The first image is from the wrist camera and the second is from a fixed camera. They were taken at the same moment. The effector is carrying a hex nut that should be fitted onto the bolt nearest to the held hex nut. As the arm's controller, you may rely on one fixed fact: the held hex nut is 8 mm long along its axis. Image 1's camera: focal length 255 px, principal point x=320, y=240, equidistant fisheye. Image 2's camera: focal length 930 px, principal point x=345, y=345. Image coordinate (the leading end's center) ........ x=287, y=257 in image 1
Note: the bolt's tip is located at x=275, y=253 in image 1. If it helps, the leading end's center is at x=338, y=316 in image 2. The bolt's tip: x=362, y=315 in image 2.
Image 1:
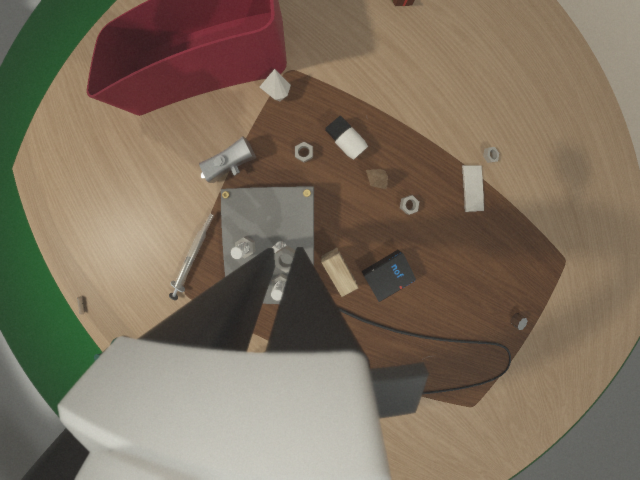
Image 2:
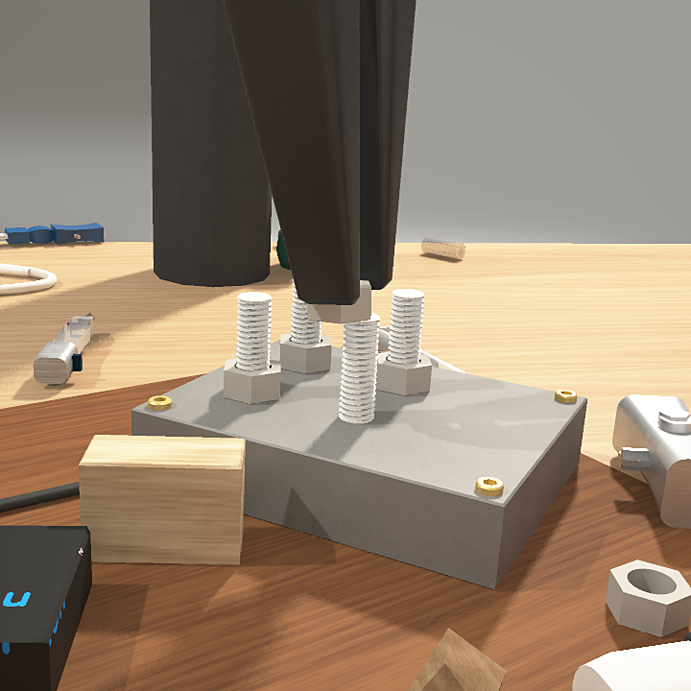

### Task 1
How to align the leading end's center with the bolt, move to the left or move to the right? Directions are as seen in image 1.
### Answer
Left

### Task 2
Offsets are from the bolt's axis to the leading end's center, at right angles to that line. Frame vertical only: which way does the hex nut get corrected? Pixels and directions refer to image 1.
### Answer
Toward the top

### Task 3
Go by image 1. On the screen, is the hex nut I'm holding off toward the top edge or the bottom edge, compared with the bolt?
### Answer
bottom

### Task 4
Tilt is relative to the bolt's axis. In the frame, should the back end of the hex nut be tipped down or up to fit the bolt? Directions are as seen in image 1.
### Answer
up
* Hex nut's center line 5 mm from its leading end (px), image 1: x=286, y=259
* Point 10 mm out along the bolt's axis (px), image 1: x=272, y=256
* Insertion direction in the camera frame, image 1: [0.00, -0.17, 0.99]
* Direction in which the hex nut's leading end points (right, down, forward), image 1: [0.04, -0.23, 0.97]
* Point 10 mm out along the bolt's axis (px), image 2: x=364, y=279
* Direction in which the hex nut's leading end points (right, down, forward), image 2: [-0.01, 0.97, 0.23]
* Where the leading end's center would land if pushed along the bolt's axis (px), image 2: x=338, y=322
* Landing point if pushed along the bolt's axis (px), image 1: x=287, y=256
